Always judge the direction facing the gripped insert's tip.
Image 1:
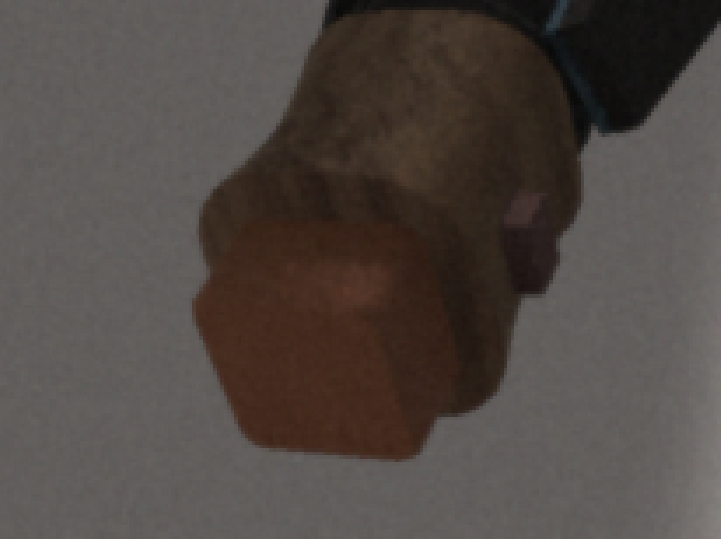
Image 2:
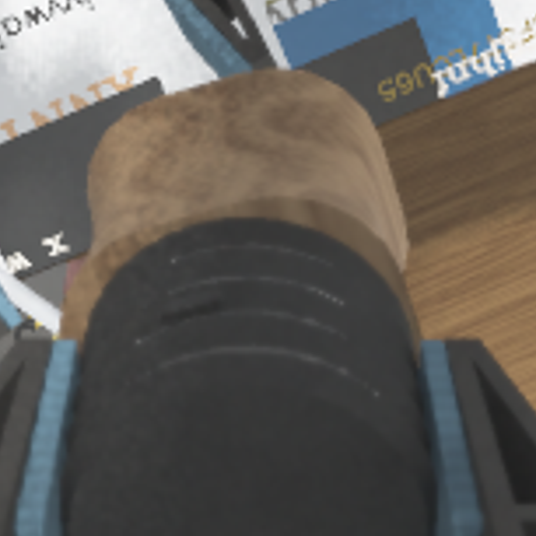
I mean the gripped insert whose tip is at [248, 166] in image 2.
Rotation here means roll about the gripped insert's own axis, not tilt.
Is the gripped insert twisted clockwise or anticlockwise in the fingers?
Clockwise
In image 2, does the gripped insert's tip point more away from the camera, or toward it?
Away
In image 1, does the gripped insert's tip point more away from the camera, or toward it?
Toward
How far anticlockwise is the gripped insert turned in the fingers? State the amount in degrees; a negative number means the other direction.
-17
